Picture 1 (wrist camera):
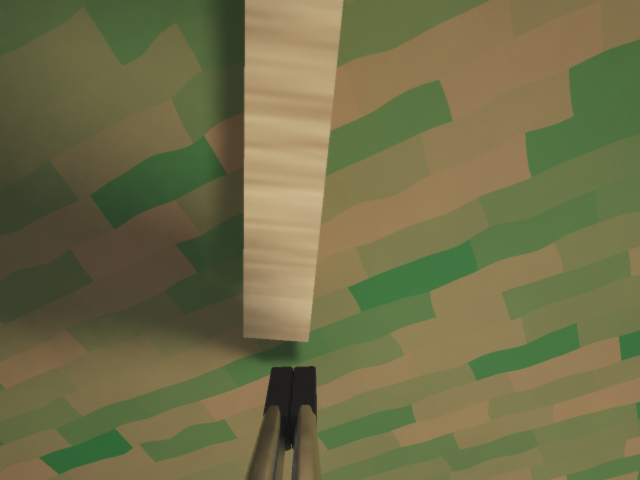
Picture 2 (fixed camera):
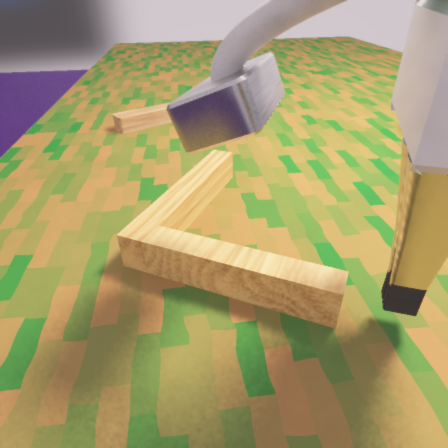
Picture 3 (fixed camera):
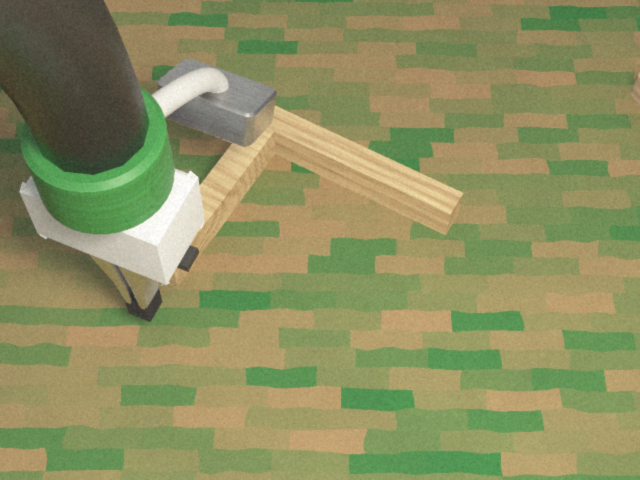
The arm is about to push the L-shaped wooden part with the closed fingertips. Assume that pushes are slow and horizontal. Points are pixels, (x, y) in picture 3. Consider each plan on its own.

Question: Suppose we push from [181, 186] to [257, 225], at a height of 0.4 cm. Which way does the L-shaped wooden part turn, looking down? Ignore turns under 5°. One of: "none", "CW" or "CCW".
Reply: CCW

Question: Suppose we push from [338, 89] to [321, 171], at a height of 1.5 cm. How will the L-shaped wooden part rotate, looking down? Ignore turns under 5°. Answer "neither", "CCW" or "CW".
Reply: CW

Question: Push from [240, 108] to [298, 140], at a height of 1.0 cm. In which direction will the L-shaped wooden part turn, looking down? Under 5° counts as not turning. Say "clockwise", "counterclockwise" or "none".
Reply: clockwise

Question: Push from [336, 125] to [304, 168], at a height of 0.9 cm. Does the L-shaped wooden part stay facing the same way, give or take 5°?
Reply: Yes

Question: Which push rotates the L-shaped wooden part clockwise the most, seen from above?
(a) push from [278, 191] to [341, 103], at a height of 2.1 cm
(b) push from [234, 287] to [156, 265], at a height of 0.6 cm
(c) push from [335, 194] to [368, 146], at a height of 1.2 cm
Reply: (b)

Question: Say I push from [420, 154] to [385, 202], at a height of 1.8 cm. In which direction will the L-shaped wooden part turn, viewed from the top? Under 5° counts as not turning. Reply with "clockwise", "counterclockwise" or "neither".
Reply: clockwise

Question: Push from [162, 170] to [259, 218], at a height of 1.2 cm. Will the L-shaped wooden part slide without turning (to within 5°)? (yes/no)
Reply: no

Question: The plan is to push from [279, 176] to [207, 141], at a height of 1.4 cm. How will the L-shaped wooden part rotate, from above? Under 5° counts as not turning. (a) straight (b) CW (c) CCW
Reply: a

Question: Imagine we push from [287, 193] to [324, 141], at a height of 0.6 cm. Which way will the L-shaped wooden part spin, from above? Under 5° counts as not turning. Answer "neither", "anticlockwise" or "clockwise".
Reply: neither
